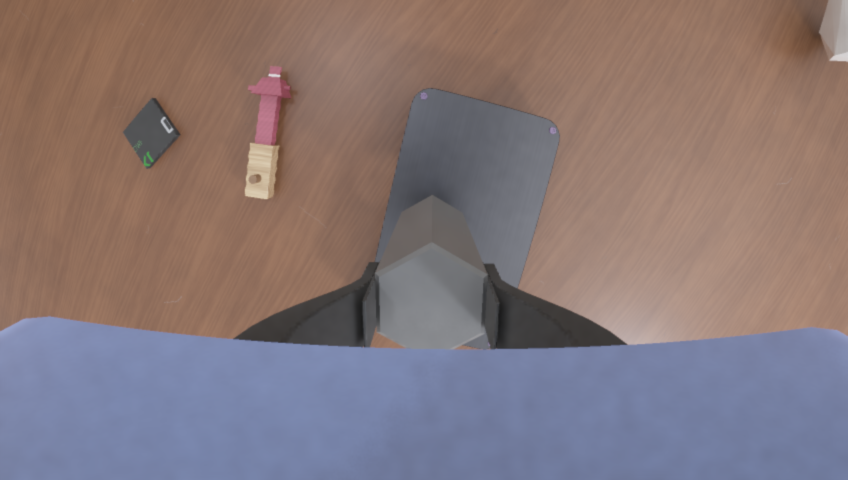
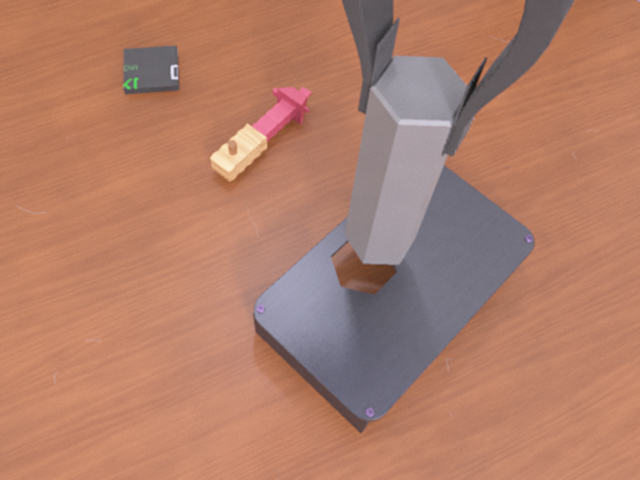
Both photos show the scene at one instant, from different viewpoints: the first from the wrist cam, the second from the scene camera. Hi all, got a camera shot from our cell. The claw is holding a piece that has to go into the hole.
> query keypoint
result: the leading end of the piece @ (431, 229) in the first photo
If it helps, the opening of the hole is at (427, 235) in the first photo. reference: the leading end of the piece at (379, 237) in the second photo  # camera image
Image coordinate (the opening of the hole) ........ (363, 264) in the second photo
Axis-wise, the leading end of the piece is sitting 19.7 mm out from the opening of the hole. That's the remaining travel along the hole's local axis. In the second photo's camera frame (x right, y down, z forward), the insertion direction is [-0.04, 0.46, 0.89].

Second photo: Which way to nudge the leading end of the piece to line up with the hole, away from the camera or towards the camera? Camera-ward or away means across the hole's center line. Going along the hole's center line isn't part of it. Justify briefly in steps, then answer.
Tip at (379, 237), hole at (363, 264)
Gap along the axis ≈ 19.7 mm
Pushed straight in, it lands at (374, 255)
Its miss has a component of 11.3 px away from the camera
Scale that way ≈ 1.75 px/mm
Offset = 11.3 / 1.75 = 6.5 mm
=> towards
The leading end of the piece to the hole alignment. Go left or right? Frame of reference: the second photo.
left
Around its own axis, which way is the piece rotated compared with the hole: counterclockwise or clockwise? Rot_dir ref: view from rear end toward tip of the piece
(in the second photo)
counterclockwise
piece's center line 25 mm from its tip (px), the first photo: (431, 239)
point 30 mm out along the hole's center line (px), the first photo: (426, 248)
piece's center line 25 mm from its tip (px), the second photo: (387, 211)
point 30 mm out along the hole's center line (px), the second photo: (370, 236)
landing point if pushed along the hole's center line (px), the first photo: (432, 222)
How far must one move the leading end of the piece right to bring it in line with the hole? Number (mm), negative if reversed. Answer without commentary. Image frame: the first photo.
-2.5
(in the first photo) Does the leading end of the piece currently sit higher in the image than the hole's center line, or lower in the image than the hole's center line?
higher
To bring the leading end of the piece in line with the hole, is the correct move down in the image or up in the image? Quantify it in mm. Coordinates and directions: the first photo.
down, 7.4 mm
